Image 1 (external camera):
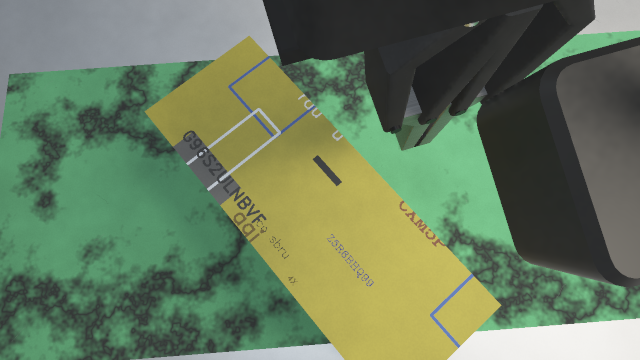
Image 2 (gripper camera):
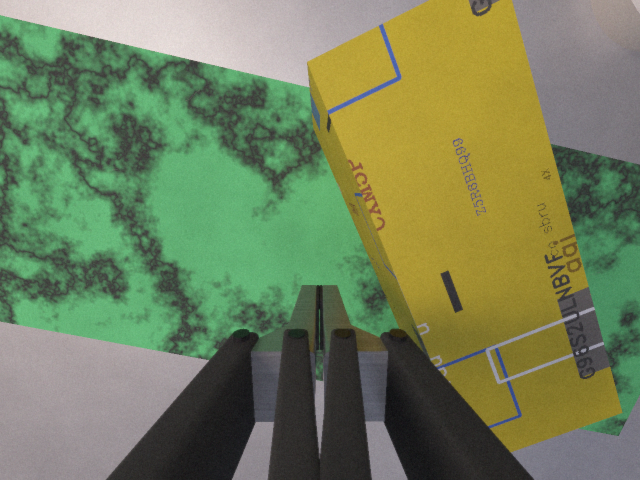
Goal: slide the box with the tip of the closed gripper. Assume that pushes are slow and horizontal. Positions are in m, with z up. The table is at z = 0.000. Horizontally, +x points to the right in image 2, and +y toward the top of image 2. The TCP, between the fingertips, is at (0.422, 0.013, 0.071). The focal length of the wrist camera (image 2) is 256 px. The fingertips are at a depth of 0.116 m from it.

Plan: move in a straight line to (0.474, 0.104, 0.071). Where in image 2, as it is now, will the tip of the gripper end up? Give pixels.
(453, 90)

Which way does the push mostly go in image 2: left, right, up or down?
up

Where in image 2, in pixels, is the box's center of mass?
(432, 238)

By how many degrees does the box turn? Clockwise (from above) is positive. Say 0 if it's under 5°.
32
